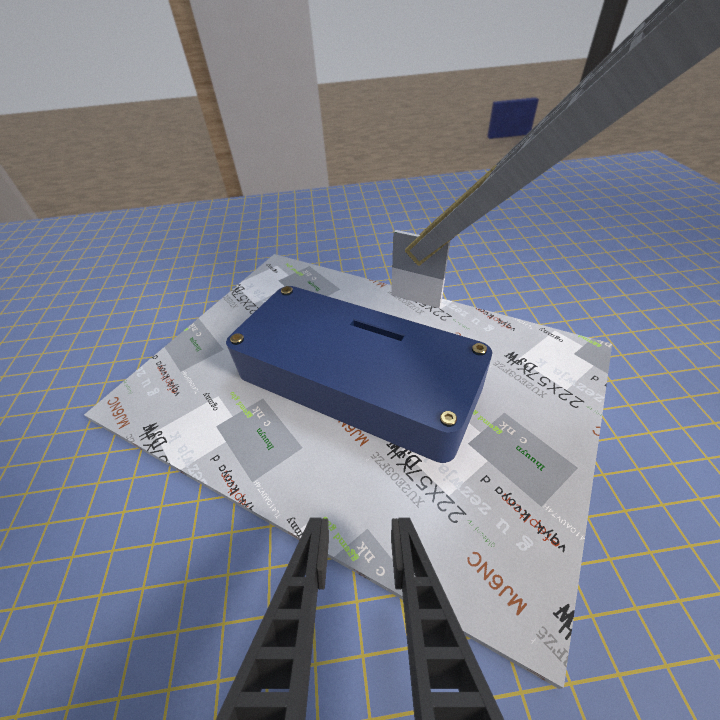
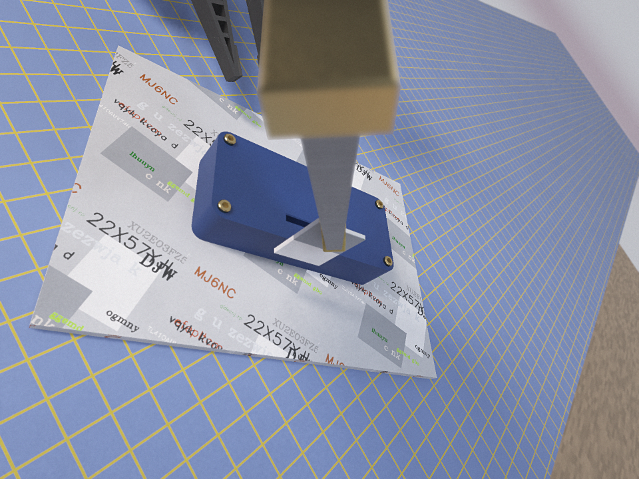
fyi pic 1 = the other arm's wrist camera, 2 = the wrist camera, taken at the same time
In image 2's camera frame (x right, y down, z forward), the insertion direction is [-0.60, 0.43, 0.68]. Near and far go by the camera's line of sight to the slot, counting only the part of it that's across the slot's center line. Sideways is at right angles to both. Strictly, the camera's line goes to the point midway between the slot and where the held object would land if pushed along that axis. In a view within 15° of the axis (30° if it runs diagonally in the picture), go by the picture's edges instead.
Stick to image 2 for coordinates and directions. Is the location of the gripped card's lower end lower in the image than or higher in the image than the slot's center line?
lower
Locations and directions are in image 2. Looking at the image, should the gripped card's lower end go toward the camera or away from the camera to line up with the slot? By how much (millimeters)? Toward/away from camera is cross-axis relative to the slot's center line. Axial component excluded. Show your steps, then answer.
Image 2: leading end at [297, 257], slot at [308, 224]
Image 1: leading end at [415, 300], slot at [376, 329]
Let g be the gap along the axis, d the offset away from image 2's camera, and s the offset downward in image 2
s ≈ 9.1 mm
In image 2 it looks -13.1 mm out along the axis: 0.74 g + 0.68 d - 0.02 s = -13.1
In image 1 it looks 18.7 mm across the axis (right is positive): -0.95 d - 0.3 s = 18.7
Solving: g = 3.3 mm, d = -22.6 mm
=> away, 22.6 mm
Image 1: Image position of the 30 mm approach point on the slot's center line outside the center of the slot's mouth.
[374, 272]
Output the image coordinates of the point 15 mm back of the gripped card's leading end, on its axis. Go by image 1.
[418, 272]
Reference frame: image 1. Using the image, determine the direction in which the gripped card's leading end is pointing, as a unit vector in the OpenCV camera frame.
[0.03, 0.72, 0.69]
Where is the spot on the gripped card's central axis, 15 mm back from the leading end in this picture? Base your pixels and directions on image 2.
[317, 245]
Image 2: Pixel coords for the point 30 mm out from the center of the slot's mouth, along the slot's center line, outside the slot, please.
[347, 194]
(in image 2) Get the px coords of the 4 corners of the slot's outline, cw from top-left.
[286, 214], [328, 229], [328, 235], [286, 220]
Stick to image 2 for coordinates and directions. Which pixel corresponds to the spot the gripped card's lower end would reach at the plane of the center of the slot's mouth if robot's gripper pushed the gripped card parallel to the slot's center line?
[293, 260]
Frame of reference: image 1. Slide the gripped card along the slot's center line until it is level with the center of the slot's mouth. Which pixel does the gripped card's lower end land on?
[415, 305]
